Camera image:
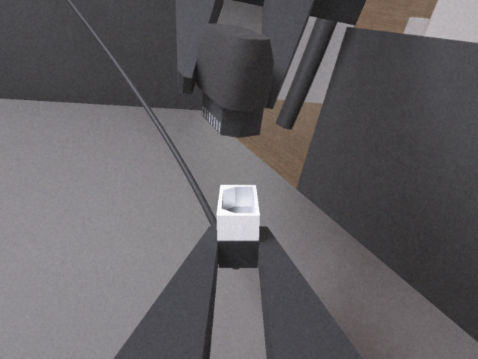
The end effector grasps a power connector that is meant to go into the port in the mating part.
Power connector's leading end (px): (227, 123)
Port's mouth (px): (238, 198)
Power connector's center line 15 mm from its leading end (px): (231, 79)
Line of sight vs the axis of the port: 63°
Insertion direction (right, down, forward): [0.00, 0.92, 0.40]
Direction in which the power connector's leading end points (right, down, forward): [-0.11, 0.83, 0.55]
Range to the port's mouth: 11.9 cm
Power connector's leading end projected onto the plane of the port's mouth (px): (228, 203)
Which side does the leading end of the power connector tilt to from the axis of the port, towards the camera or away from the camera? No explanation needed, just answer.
Away
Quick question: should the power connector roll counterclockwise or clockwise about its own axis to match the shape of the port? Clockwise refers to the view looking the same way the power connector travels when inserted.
Clockwise
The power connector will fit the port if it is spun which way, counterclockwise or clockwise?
clockwise
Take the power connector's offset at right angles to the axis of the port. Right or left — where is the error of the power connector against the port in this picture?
Left
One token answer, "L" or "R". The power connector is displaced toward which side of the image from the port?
L
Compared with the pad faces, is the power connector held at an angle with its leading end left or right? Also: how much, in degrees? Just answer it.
4° right
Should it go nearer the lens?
No
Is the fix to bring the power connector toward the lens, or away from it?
Away from the lens, 3.7 mm.
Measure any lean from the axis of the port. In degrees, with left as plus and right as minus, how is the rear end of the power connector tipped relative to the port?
-6°
